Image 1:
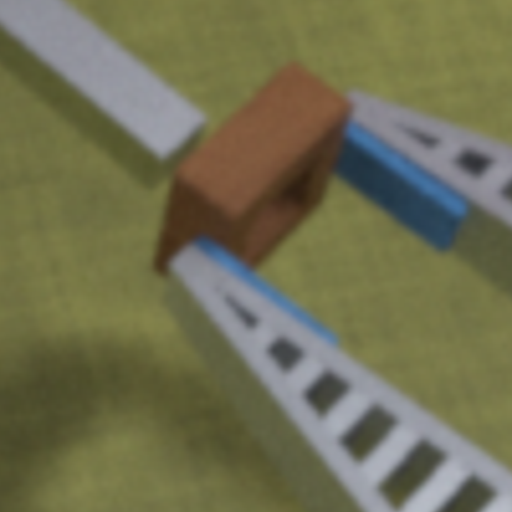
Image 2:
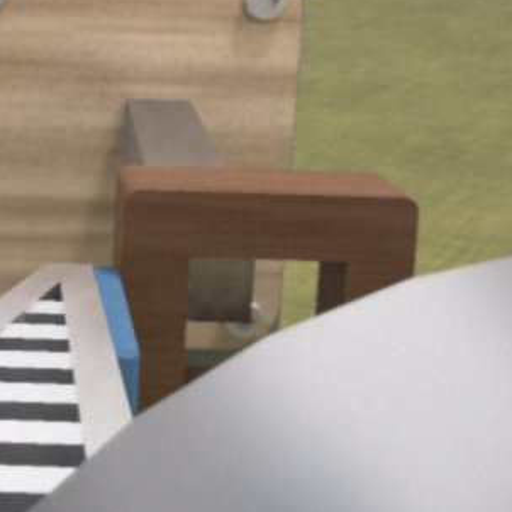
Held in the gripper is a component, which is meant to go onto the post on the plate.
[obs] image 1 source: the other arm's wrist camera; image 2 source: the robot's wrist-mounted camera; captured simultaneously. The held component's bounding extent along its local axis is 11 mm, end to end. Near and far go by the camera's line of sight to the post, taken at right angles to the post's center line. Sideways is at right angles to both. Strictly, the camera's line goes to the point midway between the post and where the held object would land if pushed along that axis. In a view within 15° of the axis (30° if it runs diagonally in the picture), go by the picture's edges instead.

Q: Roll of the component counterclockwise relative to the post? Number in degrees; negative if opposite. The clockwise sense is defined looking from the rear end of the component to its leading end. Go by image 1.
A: 0

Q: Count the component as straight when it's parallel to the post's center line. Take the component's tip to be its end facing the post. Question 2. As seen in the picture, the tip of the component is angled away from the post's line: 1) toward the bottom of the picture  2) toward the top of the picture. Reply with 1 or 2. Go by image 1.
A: 1

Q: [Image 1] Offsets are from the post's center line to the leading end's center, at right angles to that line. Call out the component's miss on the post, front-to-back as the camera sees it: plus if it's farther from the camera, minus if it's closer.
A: +1.6 mm

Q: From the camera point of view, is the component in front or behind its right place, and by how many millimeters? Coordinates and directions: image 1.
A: Behind, 1.6 mm

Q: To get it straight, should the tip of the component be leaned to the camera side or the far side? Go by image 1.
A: Lean it 3° to the camera side.

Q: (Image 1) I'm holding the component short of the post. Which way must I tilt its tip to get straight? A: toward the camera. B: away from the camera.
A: A
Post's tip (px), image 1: [179, 155]
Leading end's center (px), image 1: [220, 165]
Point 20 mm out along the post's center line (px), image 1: [286, 244]
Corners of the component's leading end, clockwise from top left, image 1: [171, 171], [294, 55], [264, 160], [149, 271]
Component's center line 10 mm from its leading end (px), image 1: [275, 207]
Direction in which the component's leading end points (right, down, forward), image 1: [-0.72, -0.60, 0.34]
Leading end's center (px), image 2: [244, 298]
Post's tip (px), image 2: [207, 278]
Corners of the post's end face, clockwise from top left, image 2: [164, 233], [257, 236], [250, 323], [159, 320]
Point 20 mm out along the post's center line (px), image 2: [234, 357]
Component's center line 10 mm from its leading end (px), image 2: [261, 331]
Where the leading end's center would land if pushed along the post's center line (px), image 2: [236, 280]
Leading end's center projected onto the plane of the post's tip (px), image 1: [193, 143]
